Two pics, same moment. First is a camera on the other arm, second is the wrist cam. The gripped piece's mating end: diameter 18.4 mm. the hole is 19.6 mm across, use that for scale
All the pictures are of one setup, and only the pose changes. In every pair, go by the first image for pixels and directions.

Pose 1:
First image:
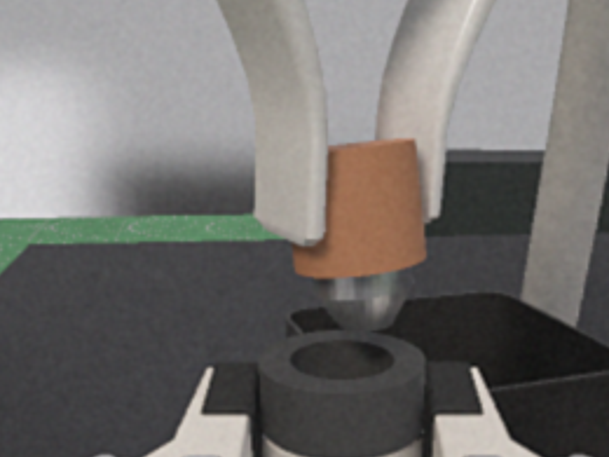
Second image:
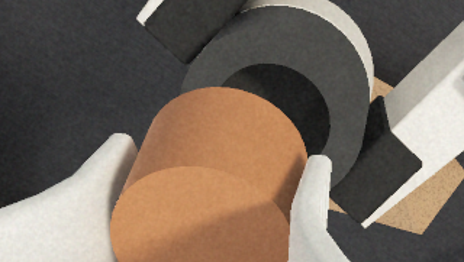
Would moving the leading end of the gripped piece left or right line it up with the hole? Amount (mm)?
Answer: 4.6 mm left
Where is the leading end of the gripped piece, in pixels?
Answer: [367, 324]

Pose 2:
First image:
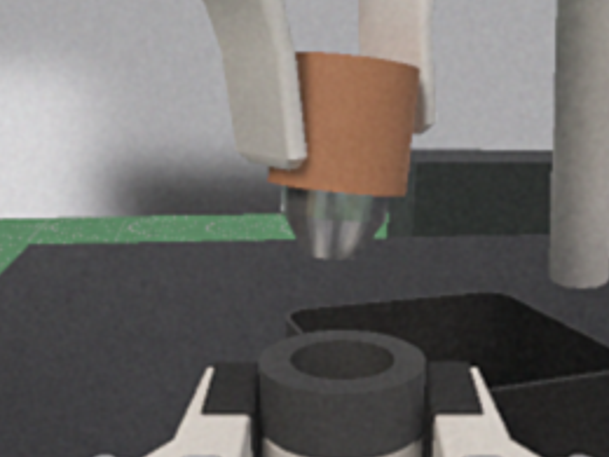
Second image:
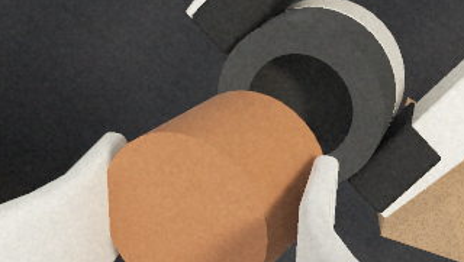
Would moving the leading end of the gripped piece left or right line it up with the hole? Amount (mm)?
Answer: 2.2 mm right
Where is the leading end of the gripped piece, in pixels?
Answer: [329, 254]

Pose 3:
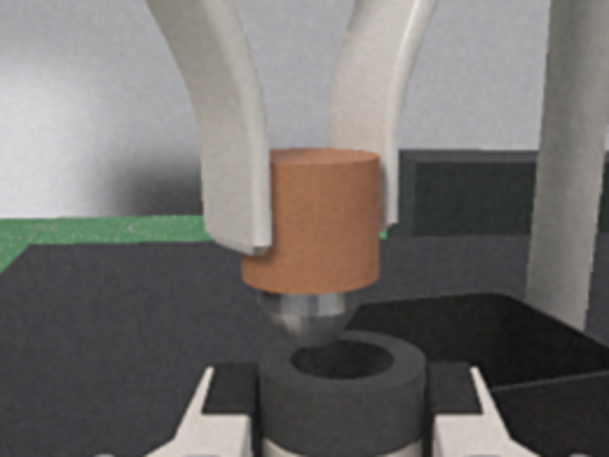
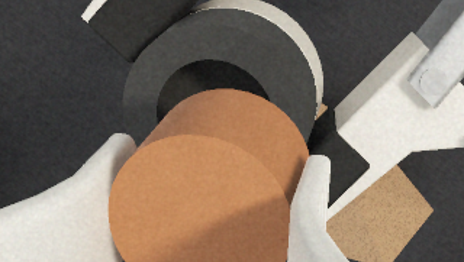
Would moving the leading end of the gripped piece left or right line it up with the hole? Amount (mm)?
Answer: 5.7 mm right
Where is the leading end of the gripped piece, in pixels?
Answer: [311, 337]
